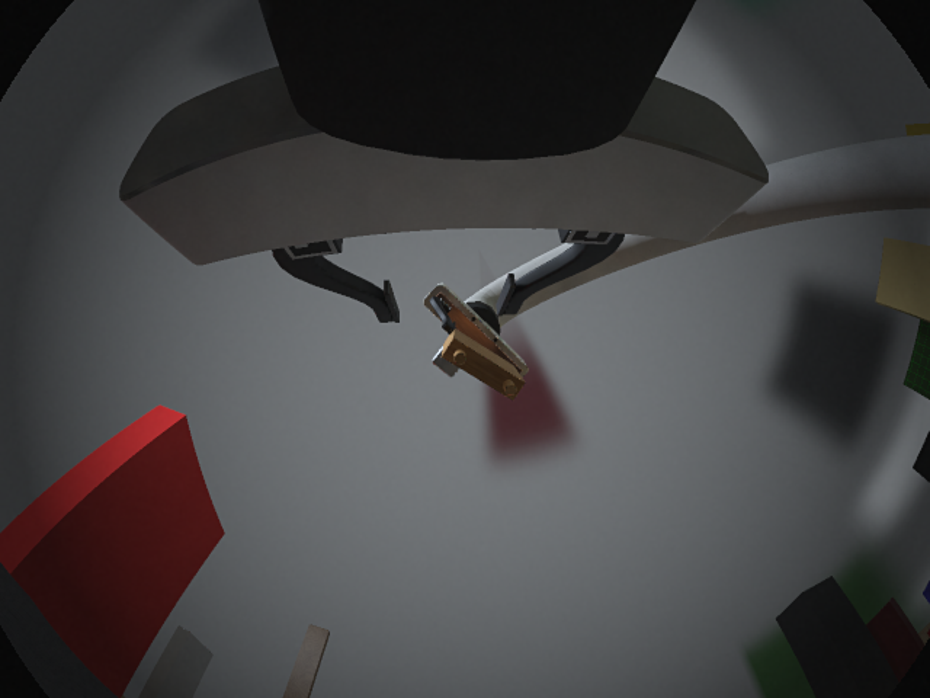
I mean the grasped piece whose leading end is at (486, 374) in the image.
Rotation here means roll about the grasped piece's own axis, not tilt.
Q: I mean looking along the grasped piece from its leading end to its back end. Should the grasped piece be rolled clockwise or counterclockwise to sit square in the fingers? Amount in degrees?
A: clockwise, 11.3°

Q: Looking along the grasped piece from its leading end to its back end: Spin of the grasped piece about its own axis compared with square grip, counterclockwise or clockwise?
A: counterclockwise

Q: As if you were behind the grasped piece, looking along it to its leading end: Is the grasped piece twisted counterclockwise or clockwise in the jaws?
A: clockwise

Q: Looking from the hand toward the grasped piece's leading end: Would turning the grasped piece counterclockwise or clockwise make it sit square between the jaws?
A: counterclockwise
